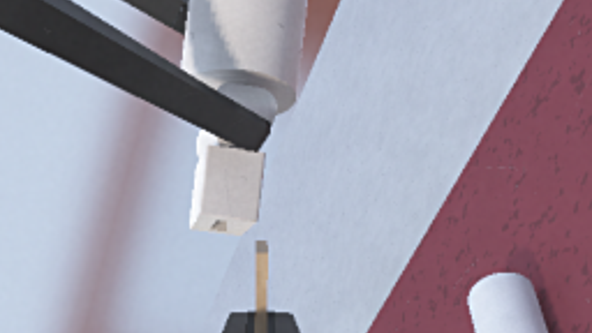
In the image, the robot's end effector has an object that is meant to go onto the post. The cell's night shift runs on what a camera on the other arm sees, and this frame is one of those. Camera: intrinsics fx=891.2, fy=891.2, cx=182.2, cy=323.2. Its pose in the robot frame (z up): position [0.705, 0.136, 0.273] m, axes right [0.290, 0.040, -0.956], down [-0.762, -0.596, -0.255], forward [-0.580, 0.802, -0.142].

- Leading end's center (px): (221, 226)
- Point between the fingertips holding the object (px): (262, 97)
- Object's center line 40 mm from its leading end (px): (246, 16)
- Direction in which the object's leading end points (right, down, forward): [-0.12, 0.99, -0.03]
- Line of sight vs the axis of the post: 79.2 degrees
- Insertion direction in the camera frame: [0.02, 0.96, 0.27]
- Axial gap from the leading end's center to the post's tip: 4 mm
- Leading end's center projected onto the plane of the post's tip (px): (221, 246)
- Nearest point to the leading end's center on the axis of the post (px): (261, 226)
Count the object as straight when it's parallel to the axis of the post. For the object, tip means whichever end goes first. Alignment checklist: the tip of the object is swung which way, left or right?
left
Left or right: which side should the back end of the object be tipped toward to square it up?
Left
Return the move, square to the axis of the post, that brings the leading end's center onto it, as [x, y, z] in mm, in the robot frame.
[2.7, -0.7, -7.0]
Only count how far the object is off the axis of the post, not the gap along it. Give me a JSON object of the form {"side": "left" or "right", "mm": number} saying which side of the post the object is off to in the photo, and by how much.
{"side": "left", "mm": 7}
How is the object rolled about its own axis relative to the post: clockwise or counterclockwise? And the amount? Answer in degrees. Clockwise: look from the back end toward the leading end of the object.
Counterclockwise, 8.3 degrees
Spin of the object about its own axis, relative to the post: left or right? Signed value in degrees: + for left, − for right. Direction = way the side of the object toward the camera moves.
-8.3
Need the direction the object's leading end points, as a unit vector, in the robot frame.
[-0.77, -0.62, -0.14]
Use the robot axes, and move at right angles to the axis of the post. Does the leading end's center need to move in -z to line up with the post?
Yes
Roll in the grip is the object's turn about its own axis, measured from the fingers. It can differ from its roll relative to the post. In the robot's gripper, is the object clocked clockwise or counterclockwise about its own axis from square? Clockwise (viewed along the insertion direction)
Counterclockwise
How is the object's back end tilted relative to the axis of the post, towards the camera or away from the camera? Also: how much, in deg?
Away, 18.0 degrees
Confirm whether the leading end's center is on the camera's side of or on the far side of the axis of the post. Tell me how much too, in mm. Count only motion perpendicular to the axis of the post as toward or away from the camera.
Can't tell exactly from this view: probably between 4 mm to the camera's side and 6 mm to the far side. I'd look again from closer, or from another side.
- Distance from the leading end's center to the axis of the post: 8 mm
